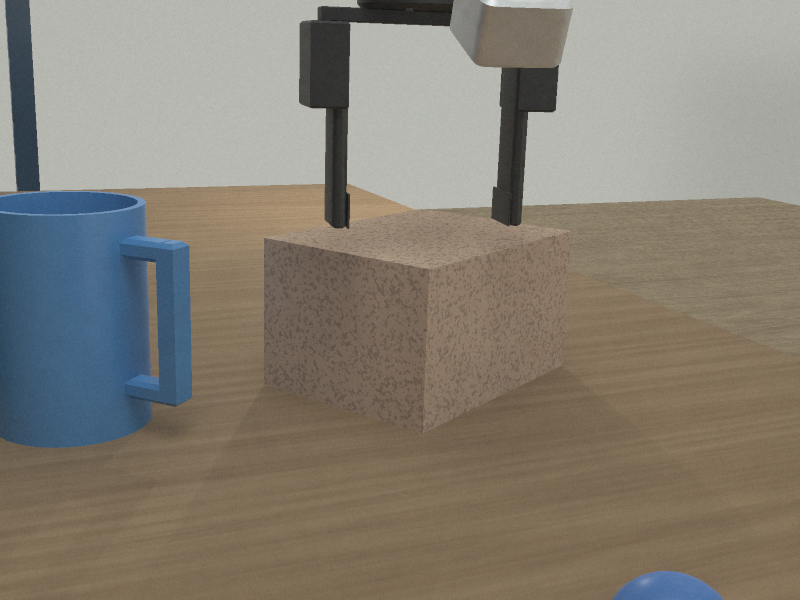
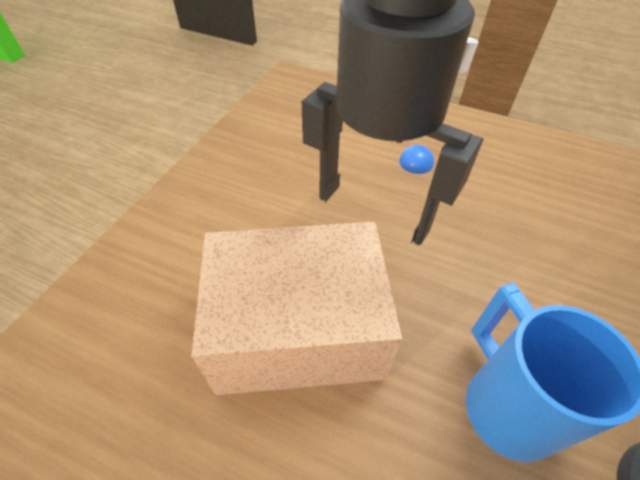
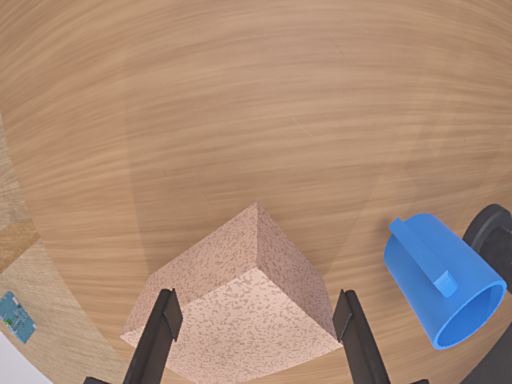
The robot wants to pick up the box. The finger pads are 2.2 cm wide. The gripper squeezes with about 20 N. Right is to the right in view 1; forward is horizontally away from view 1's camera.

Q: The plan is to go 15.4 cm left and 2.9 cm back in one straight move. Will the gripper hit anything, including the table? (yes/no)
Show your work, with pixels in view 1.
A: Path of the gripper's tip: (423, 223) to (66, 223)
Height above the table: 9.9 cm to 9.9 cm
After 8.8 cm, a finger hits the mug at (126, 209).
Answer: yes
